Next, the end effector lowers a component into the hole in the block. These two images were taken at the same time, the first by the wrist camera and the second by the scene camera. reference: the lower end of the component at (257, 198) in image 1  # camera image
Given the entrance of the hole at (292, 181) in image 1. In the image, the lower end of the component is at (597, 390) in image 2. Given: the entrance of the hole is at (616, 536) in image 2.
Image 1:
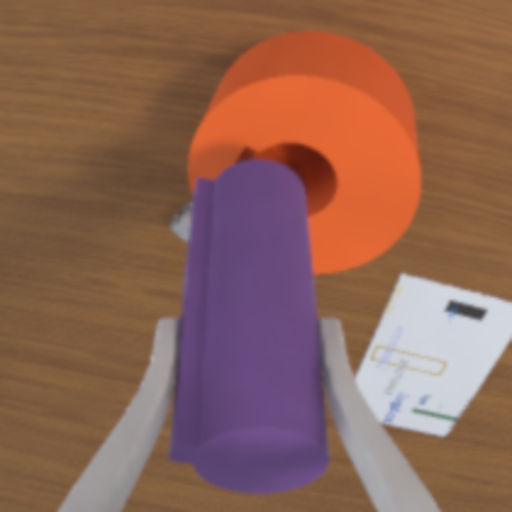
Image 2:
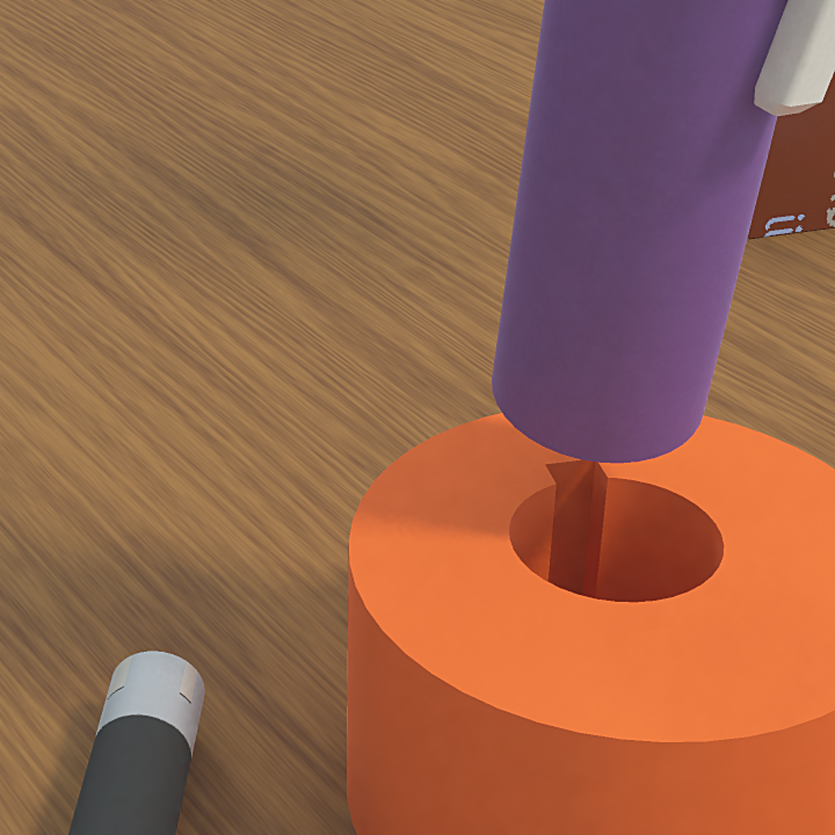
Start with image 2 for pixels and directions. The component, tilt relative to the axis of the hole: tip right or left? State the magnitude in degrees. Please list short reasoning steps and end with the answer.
Tip at (597, 390)
50 mm back along its center line: (659, 70)
If it were straight, that would be at (631, 40)
The difference has a component of 31.0 px right
At about 8.32 px/mm, that's 31.0 / 8.32 = 3.7 mm
Its rear end leans asin(3.7 / 50) = 4° that way, so its tip points left
So: 4° left
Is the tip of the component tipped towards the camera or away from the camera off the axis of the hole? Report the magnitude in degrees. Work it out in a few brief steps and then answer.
If it were straight, the component would be seen about 60° from end-on
It's seen about 51° from end-on
Its rear end leans 60 - 51 = 9° towards the camera, so its tip points away from the camera
So: 9° away
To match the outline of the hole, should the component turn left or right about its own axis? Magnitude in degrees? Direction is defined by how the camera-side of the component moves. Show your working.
Across its tip, its midline runs from (505, 416) to (686, 366)
Matched to the hole, that would run from (496, 401) to (696, 380)
So it's rolled about 13° right
So: 13° left
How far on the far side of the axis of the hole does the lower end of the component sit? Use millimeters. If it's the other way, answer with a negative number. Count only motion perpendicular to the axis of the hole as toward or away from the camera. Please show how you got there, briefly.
Image 2: tip at (597, 390), hole at (616, 536)
Image 1: tip at (257, 198), hole at (292, 181)
Let g be the gap along the axis, d the offset away from image 2's camera, and s the offset to the right in image 2
s ≈ -4.5 mm
In image 2 it looks 19.7 mm out along the axis: 0.82 g + 0.57 d + 0.01 s = 19.7
In image 1 it looks 7.4 mm out along the axis: 0.54 g - 0.57 d - 0.62 s = 7.4
Solving: g = 17.9 mm, d = 8.9 mm
So: 8.9
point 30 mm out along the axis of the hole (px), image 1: (281, 235)
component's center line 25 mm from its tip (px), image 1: (258, 253)
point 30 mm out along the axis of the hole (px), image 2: (636, 347)
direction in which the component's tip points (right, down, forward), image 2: [-0.08, 0.75, 0.66]
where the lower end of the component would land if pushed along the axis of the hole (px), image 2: (587, 498)
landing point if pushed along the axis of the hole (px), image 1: (265, 169)
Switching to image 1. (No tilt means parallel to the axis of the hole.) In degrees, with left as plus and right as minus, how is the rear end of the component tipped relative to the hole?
-10°
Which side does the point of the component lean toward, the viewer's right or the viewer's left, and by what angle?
The viewer's left, 10°
